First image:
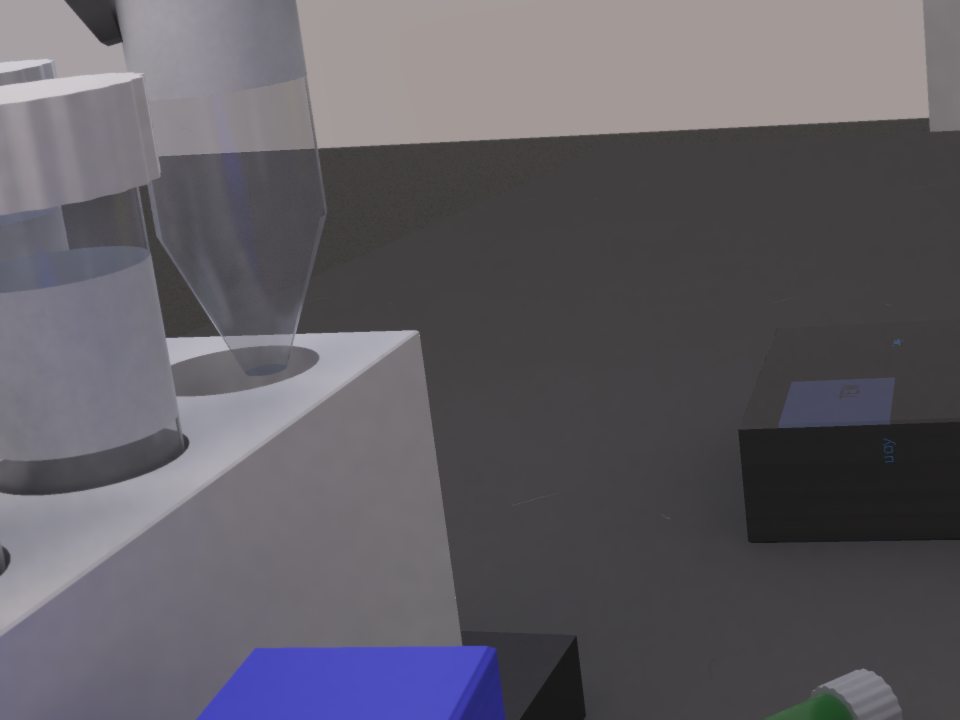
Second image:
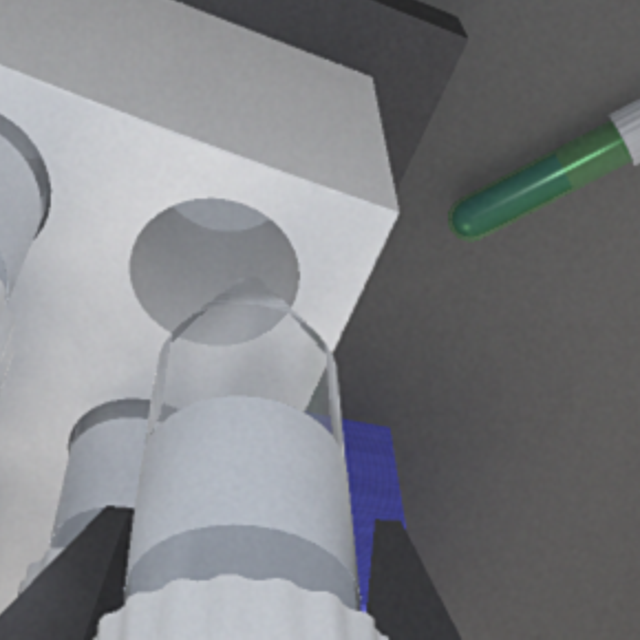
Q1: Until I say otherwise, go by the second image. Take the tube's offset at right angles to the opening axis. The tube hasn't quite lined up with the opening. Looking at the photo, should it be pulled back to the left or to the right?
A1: It should be pulled back to the left.

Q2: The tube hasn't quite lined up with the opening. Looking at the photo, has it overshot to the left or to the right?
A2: It has overshot to the right.

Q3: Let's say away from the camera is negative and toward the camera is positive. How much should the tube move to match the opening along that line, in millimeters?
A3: +2.4 mm
